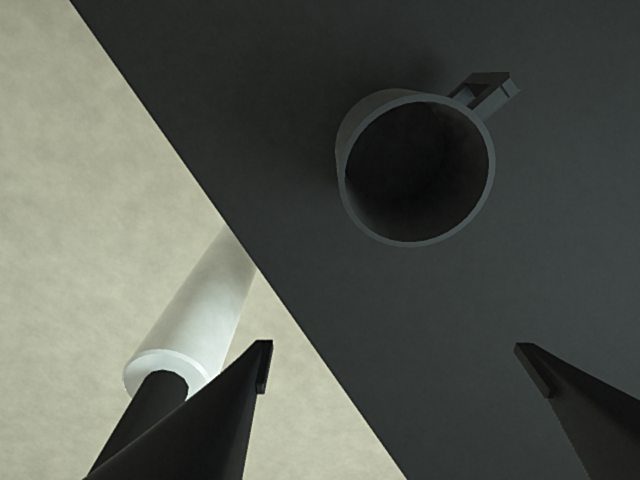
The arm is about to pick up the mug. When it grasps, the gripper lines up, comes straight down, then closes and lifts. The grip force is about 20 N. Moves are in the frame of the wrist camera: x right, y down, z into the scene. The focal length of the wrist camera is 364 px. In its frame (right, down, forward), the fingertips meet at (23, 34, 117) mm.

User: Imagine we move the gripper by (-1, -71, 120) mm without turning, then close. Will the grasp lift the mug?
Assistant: Yes.
